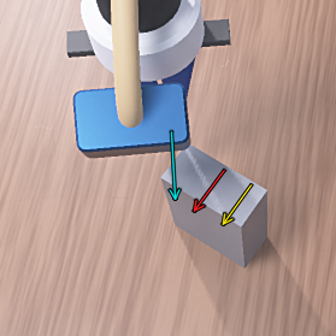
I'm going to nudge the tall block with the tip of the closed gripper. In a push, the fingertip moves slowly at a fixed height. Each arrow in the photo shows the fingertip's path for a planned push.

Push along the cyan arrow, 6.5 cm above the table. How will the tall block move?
It slides, and turns counterclockwise by about 20° (seen from above).

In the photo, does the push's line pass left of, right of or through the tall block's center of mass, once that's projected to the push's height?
Left of it

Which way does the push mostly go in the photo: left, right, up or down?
down

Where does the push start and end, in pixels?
From (171, 131) to (175, 199)
